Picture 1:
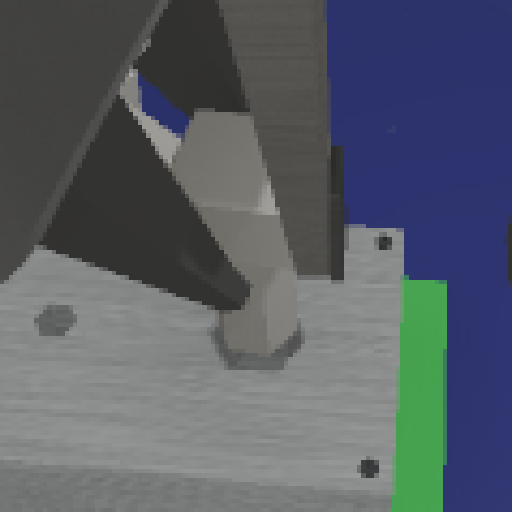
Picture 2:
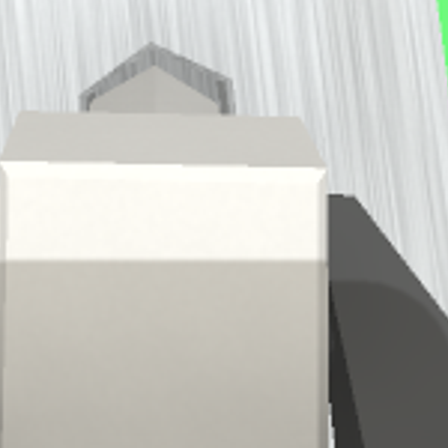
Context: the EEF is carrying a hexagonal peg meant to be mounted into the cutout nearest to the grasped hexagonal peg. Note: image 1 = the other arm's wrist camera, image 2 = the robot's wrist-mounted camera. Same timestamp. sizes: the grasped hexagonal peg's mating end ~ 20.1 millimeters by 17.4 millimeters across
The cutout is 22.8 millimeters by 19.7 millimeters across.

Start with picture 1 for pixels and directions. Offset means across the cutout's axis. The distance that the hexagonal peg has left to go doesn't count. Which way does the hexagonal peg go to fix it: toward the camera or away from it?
Toward the camera, 1.0 mm.
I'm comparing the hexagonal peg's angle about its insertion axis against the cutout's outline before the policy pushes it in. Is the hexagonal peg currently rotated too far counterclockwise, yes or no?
No.
